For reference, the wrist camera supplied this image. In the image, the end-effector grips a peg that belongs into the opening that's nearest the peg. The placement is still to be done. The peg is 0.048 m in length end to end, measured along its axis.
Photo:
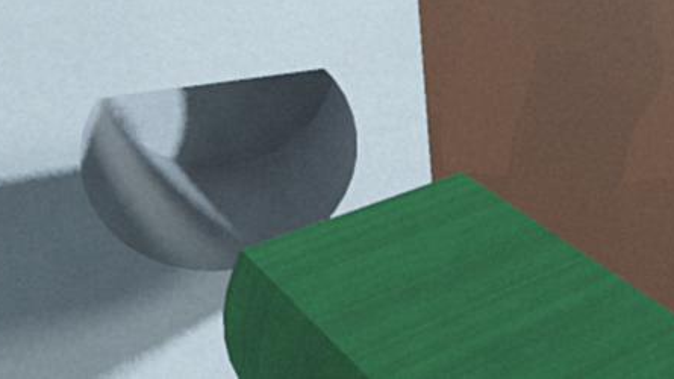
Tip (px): (364, 281)
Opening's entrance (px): (223, 154)
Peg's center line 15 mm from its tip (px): (460, 367)
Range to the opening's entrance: 12.6 cm
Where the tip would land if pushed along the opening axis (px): (336, 157)
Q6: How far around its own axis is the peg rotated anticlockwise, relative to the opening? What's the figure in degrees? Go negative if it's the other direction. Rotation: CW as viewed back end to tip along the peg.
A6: -1
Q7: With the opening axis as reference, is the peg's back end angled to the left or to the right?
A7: Right
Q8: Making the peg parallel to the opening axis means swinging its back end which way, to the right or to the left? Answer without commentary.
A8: Left
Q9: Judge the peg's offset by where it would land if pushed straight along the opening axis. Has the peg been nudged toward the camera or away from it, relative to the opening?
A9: Away from it
